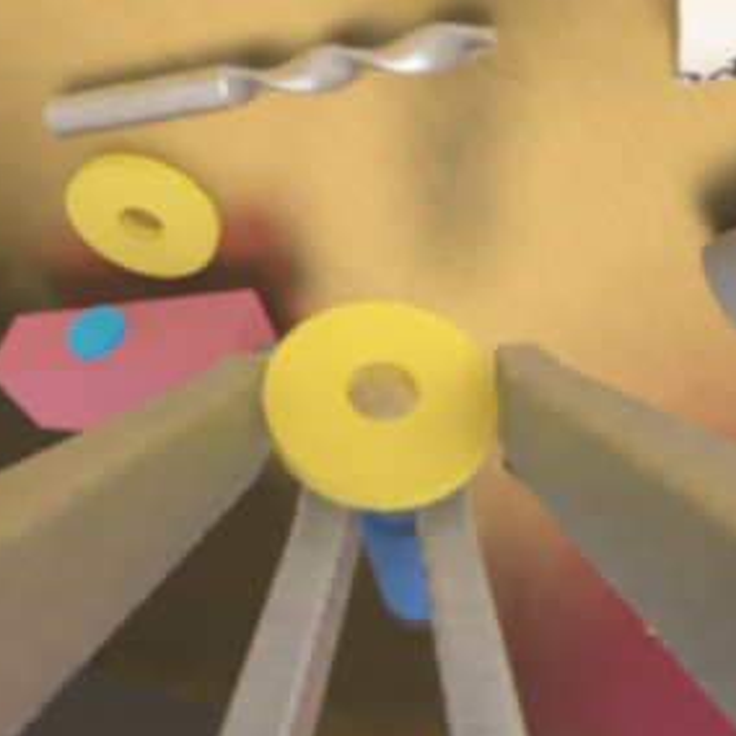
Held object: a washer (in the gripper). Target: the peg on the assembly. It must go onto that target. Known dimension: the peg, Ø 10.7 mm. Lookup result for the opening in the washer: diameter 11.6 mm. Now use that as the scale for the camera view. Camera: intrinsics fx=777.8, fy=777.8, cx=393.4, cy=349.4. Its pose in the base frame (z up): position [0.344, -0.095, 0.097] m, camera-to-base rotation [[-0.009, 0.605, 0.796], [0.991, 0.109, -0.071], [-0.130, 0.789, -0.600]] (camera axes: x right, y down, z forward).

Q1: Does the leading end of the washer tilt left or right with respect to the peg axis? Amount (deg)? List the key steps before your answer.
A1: Leading end at (380, 405)
10 mm back along its center line: (385, 369)
If it were straight, that would be at (374, 373)
The difference has a component of 12.2 px right
At about 6.58 px/mm, that's 12.2 / 6.58 = 1.9 mm
Its tail end leans asin(1.9 / 10) = 11° that way, so its leading end points left
Answer: left, 11 degrees

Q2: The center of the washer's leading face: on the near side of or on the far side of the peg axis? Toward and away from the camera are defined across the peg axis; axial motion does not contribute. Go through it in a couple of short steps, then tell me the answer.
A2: Leading end at (380, 405), peg at (383, 428)
Gap along the axis ≈ 3.7 mm
Pushed straight on, it lands at (382, 416)
Its miss has a component of 11.3 px to the far side
Scale that way ≈ 5.33 px/mm
Offset = 11.3 / 5.33 = 2.1 mm
Answer: far side

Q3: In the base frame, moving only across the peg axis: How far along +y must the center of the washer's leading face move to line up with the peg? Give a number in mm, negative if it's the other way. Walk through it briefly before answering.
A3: Move right ≈ -0.3 mm, along [-0.11, 0.95, -0.31]
Move to the far side ≈ -2.1 mm, along [-0.05, -0.31, -0.95]
y: -0.3 × 0.95 + -2.1 × -0.31 = 0.4 mm
Answer: 0.4

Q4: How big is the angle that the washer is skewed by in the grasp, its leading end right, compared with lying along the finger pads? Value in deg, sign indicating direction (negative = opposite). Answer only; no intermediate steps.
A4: -7

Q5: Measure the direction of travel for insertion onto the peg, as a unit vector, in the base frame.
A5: [0.99, 0.08, -0.08]

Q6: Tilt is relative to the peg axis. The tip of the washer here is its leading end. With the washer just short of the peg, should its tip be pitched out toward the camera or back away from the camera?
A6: Back away from the camera

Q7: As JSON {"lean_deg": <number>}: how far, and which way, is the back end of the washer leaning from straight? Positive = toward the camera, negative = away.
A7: {"lean_deg": -3}

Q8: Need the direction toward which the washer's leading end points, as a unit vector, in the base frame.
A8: [1.00, -0.08, 0.02]

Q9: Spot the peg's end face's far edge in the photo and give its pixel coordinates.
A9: (377, 400)

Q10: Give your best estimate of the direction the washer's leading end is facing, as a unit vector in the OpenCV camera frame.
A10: [-0.09, 0.61, 0.78]
